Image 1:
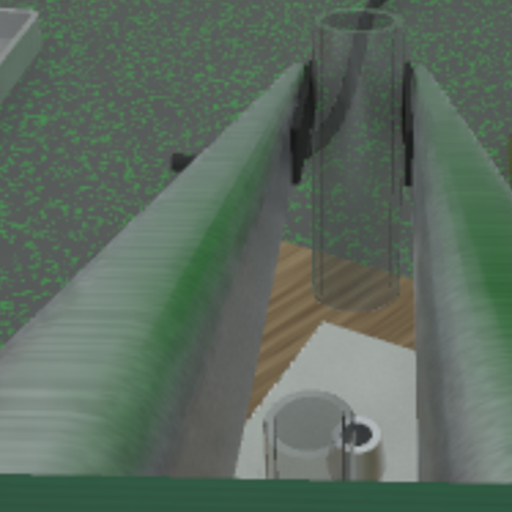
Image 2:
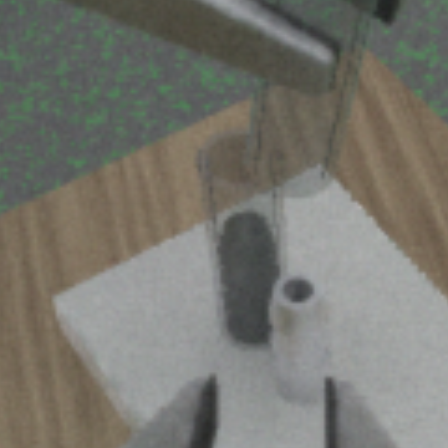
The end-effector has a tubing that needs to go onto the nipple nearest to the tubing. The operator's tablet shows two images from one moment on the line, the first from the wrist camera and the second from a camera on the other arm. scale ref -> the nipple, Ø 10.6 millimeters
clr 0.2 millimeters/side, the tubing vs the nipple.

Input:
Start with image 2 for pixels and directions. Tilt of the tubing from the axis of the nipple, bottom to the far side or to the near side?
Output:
Far side
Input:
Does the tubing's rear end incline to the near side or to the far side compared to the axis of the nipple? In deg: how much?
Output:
6° to the near side
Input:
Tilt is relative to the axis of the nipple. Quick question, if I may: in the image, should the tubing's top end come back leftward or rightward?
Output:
It should come back 9° leftward.
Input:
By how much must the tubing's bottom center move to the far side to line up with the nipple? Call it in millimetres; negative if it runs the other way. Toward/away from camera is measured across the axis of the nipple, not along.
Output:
-0.1
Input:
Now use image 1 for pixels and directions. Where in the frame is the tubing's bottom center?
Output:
(356, 291)
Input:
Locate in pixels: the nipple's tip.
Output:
(356, 434)
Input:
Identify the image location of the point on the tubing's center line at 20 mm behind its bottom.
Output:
(357, 174)
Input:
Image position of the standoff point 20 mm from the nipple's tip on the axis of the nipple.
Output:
(356, 342)
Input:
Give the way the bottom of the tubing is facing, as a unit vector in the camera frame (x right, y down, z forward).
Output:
[-0.01, 0.97, 0.25]
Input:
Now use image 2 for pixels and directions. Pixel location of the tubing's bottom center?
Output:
(291, 162)
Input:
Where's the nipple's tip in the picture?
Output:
(297, 290)
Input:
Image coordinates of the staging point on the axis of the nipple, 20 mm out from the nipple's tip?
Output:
(293, 210)
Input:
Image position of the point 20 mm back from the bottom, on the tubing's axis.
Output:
(307, 71)
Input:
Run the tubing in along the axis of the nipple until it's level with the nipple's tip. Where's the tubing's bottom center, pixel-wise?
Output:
(298, 289)
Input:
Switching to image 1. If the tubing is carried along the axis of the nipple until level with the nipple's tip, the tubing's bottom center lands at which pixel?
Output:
(355, 434)
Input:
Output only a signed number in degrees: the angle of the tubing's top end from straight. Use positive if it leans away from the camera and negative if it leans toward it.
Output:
10
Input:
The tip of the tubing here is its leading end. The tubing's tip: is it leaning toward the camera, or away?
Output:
toward
